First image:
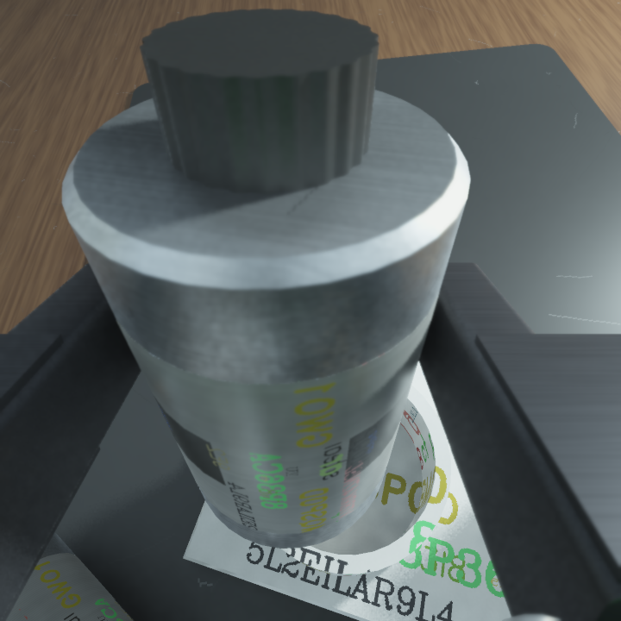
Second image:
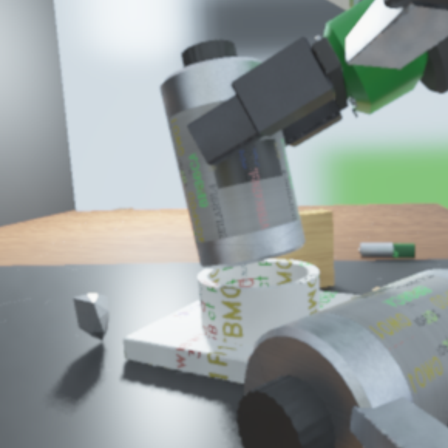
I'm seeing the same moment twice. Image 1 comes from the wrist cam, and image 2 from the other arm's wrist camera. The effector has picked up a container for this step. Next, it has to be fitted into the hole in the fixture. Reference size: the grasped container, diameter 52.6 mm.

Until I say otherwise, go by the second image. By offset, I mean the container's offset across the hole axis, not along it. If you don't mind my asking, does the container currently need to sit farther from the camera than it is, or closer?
farther

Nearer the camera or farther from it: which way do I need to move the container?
Farther from it.

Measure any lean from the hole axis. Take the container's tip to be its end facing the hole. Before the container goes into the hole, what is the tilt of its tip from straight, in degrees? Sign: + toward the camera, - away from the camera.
+5°

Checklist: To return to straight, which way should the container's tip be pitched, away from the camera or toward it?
The tip should be pitched 5° away from the camera.
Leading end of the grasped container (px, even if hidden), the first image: (291, 447)
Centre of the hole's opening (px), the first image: (344, 452)
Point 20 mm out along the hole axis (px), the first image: (345, 433)
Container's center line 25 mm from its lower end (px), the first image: (288, 400)
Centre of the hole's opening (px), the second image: (258, 272)
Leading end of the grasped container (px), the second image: (253, 256)
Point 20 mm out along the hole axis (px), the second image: (256, 235)
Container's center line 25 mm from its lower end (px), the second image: (242, 206)
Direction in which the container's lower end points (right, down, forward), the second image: [0.21, 0.97, 0.08]
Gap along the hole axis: 12.1 mm
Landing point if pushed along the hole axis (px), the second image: (254, 280)
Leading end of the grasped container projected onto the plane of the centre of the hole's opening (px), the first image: (295, 458)

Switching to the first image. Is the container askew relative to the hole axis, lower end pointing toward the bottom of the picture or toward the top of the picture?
Down

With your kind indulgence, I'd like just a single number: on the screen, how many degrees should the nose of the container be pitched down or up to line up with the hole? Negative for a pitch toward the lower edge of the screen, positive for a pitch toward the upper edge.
+11°
